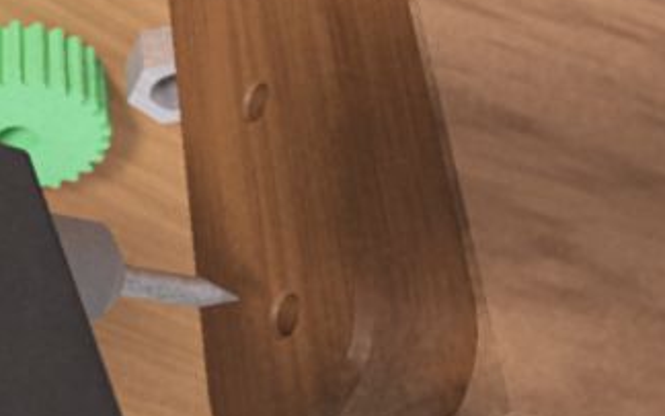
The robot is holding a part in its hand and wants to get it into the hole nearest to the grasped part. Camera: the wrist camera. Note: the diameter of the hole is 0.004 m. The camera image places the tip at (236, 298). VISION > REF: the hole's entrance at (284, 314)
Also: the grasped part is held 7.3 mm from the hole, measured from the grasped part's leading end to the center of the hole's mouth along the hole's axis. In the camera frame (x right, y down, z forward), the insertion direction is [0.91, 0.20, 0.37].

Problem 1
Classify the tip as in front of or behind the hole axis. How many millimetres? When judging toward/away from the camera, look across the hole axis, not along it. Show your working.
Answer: Tip at (236, 298), hole at (284, 314)
Gap along the axis ≈ 7.3 mm
Pushed straight in, it lands at (307, 313)
Its miss has a component of 22.8 px toward the viewer
Scale that way ≈ 6.04 px/mm
Offset = 22.8 / 6.04 = 3.8 mm
=> In front, 3.8 mm
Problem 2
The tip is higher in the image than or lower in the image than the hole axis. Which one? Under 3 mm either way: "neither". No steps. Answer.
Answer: neither
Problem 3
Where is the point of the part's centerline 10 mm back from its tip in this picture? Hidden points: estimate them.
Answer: (137, 281)
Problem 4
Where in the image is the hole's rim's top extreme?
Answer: (289, 292)
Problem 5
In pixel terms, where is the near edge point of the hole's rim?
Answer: (296, 316)
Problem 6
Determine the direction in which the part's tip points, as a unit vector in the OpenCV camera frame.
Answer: [0.89, 0.15, 0.44]
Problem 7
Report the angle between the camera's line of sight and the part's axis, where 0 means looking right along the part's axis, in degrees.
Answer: 56 degrees
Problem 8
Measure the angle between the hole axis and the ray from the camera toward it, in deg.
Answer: 58 degrees
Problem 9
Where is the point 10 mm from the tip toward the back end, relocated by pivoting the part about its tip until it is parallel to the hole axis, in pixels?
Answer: (134, 276)
